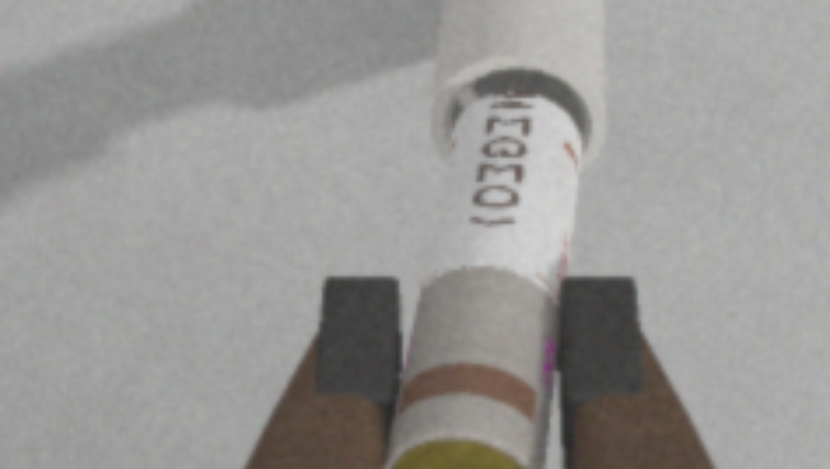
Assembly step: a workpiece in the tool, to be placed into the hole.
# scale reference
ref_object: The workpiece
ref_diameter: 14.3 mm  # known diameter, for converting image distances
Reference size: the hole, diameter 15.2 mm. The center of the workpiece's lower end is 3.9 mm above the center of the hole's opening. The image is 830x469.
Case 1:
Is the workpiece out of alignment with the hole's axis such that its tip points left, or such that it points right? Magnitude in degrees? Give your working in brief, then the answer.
Tip at (516, 142)
30 mm back along its center line: (486, 331)
If it were straight, that would be at (508, 332)
The difference has a component of 22.1 px left
At about 10.27 px/mm, that's 22.1 / 10.27 = 2.2 mm
Its tail end leans asin(2.2 / 30) = 4° that way, so its tip points right
=> Right, 4 degrees
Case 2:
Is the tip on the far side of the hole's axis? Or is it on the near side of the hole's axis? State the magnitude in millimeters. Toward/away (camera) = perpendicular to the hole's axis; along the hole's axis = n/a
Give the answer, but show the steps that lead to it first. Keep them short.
Tip at (516, 142), hole at (517, 127)
Gap along the axis ≈ 3.9 mm
Pushed straight in, it lands at (517, 121)
Its miss has a component of 6.9 px to the near side
Scale that way ≈ 7.12 px/mm
Offset = 6.9 / 7.12 = 1.0 mm
=> Near side, 1.0 mm
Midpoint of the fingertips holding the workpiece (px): (479, 316)
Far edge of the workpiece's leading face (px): (514, 192)
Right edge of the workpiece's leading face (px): (581, 148)
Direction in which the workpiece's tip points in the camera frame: [0.11, -0.69, 0.72]
